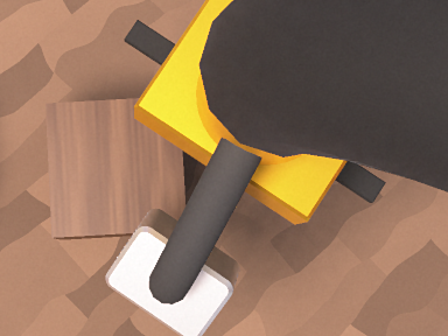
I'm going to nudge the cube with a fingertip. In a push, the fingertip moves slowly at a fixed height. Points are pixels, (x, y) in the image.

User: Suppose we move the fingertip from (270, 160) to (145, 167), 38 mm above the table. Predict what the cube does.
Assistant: It slides along with almost no turn.
